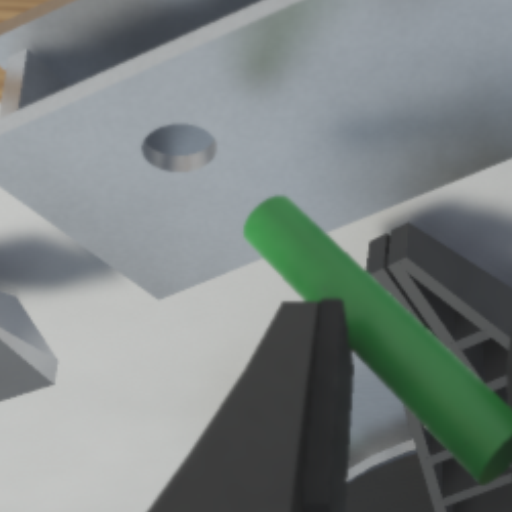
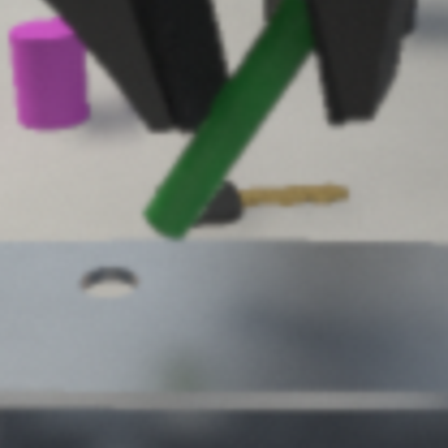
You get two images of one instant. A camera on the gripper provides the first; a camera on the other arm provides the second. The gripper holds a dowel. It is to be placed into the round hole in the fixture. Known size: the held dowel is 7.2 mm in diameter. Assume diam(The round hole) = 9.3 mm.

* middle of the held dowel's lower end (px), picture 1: (268, 220)
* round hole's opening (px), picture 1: (179, 148)
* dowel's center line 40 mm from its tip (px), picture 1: (505, 455)
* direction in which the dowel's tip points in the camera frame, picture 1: [-0.67, -0.52, 0.53]
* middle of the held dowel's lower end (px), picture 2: (165, 222)
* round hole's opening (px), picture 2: (109, 281)
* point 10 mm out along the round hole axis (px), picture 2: (106, 225)
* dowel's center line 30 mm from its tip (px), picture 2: (274, 60)
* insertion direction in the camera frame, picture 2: [0.06, 0.80, 0.60]
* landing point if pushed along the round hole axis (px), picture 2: (167, 297)
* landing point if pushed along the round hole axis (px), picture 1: (260, 142)
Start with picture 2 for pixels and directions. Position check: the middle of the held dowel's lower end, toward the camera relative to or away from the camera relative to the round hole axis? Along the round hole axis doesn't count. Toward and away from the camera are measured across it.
toward
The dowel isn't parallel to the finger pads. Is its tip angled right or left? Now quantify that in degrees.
left, 42 deg
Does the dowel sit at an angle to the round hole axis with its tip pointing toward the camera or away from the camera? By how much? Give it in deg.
away, 10 deg
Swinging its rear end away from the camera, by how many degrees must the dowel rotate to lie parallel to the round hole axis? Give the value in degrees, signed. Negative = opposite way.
10
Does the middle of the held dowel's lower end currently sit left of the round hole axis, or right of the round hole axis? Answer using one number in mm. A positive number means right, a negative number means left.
8.7
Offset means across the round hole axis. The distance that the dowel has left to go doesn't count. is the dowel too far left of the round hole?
no
